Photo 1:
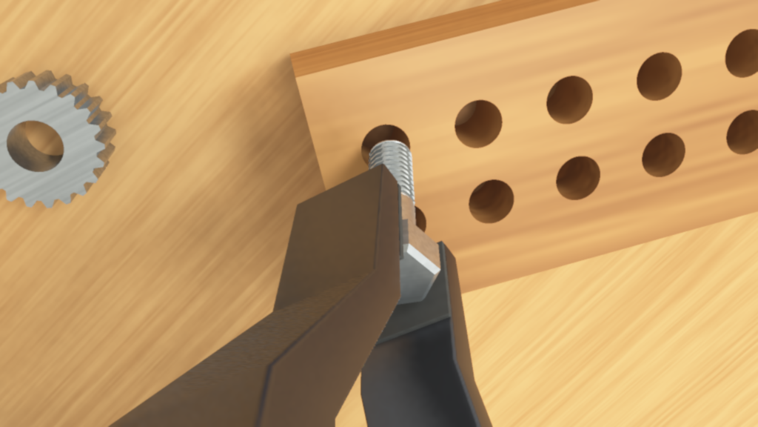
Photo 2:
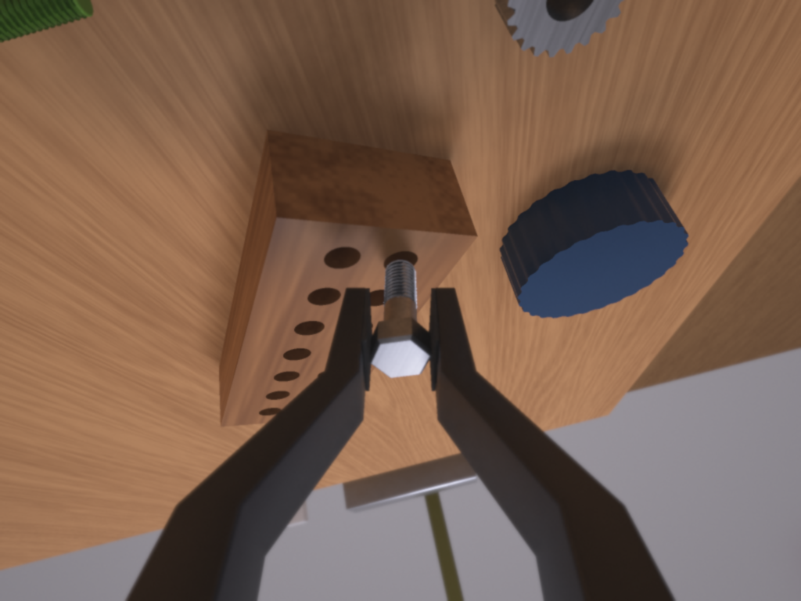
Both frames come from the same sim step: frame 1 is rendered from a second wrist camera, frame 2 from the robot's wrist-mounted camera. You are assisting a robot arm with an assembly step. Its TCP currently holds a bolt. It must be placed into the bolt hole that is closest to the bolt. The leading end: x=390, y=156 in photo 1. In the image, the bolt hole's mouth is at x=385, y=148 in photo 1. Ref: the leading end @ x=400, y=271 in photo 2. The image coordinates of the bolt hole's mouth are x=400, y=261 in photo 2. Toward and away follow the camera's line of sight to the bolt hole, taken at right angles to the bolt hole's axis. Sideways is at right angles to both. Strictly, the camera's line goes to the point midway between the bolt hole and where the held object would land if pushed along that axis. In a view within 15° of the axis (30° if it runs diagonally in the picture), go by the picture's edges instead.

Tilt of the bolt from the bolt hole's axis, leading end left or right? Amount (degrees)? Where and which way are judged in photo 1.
right, 17 degrees
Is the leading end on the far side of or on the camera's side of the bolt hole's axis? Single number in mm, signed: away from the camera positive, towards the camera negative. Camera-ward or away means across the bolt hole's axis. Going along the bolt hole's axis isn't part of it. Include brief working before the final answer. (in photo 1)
Photo 1: leading end at x=390, y=156, bolt hole at x=385, y=148
Photo 2: leading end at x=400, y=271, bolt hole at x=400, y=261
Let g be the gap along the axis, d the offset away from photo 1's camera, and s the offset to the right in photo 1
s ≈ 0.0 mm
In photo 1 it looks 1.6 mm out along the axis: 0.32 g + 0.95 d = 1.6
In photo 2 it looks 2.3 mm out along the axis: 0.83 g - 0.13 d + 0.54 s = 2.3
Solving: g = 2.9 mm, d = 0.7 mm
=> +0.7
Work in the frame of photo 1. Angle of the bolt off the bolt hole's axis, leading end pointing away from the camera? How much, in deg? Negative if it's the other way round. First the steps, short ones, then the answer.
Leading end at x=390, y=156
10 mm back along its center line: x=391, y=192
If it were straight, that would be at x=400, y=173
The difference has a component of 12.3 px away from the camera
At about 5.5 px/mm, that's 12.3 / 5.5 = 2.2 mm
Its back end leans asin(2.2 / 10) = 13° that way, so its leading end points towards the camera
=> -13
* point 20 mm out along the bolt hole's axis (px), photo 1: x=406, y=184
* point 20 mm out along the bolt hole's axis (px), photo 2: x=417, y=328
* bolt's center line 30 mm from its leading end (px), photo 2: x=400, y=358
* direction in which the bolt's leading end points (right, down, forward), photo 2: [0.00, -0.67, 0.75]
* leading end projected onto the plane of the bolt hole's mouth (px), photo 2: x=398, y=262
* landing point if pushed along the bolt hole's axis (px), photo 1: x=387, y=152
